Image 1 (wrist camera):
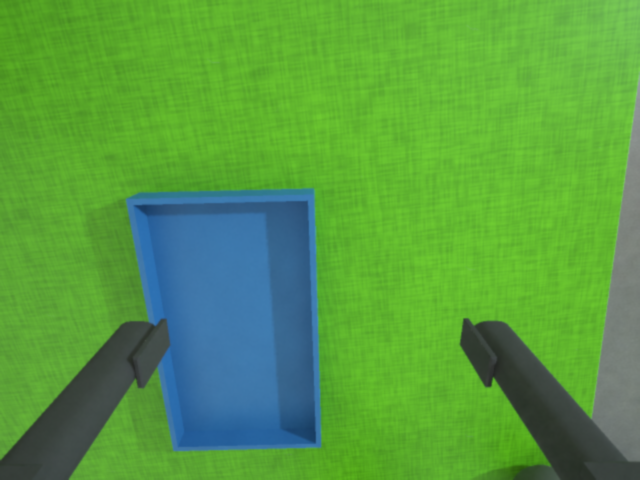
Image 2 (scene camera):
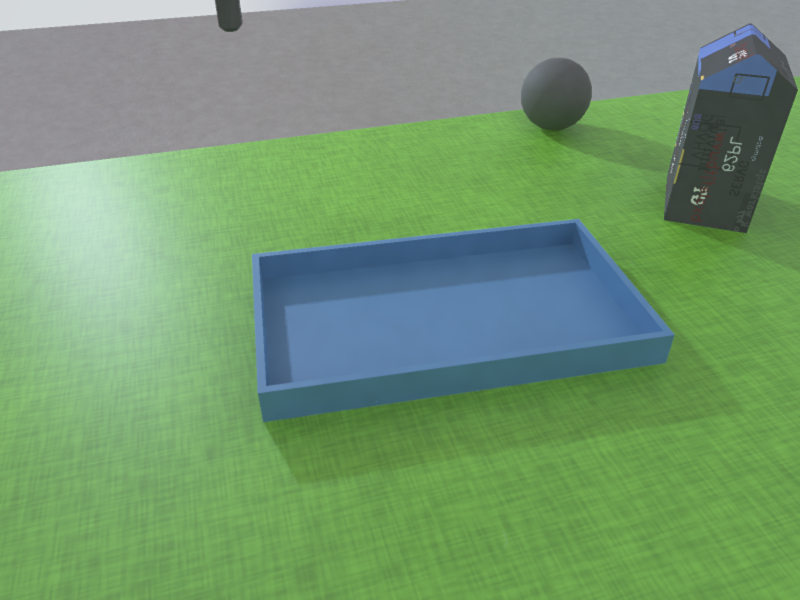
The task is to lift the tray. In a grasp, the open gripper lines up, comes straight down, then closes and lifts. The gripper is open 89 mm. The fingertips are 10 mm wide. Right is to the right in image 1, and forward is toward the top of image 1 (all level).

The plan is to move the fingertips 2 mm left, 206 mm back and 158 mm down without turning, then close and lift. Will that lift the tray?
No

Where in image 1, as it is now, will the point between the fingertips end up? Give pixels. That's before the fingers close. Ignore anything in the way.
(314, 438)

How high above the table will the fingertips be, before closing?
6 mm

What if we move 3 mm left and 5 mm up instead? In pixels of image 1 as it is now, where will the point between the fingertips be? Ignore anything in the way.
(306, 340)

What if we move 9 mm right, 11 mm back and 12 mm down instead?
(342, 339)

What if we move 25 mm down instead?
(315, 293)

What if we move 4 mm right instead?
(327, 331)
